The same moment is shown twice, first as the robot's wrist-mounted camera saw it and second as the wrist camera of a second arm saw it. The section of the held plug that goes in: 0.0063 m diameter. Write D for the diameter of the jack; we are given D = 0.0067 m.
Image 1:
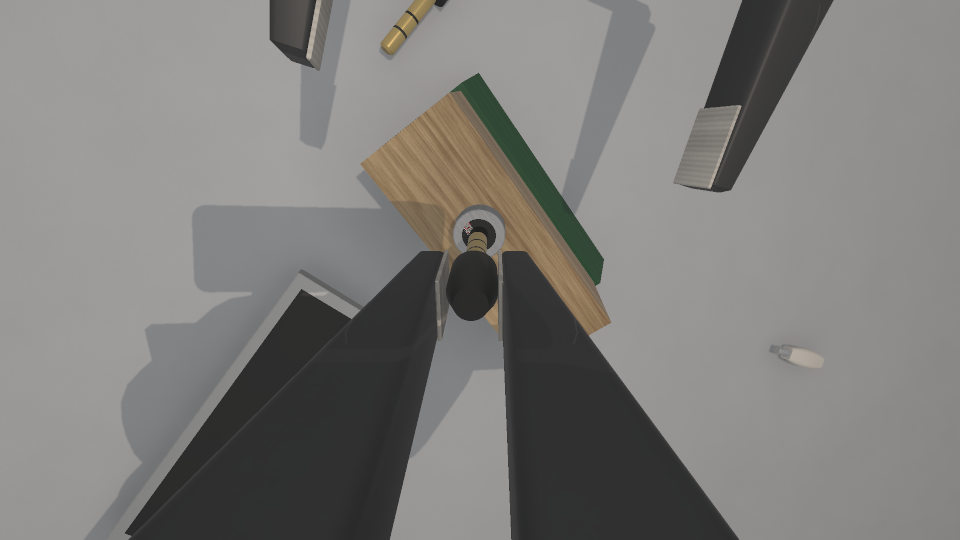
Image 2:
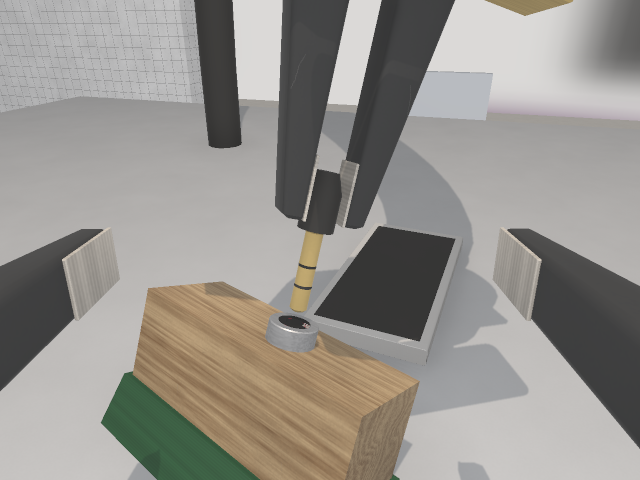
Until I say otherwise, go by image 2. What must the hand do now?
Swing the held plug's rear end 2.3° farther from the camera, pivoting on its tip. Then push it straight in.
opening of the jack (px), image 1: (478, 235)
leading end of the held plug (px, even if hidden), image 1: (477, 240)
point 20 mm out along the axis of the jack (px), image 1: (475, 256)
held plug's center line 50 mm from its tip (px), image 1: (470, 304)
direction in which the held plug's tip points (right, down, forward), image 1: [0.01, -0.34, 0.94]
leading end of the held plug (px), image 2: (297, 310)
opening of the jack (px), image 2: (294, 321)
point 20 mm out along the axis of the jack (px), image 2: (307, 269)
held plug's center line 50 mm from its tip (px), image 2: (327, 172)
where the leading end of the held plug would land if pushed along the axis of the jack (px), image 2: (294, 321)
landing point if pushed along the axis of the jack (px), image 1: (478, 235)
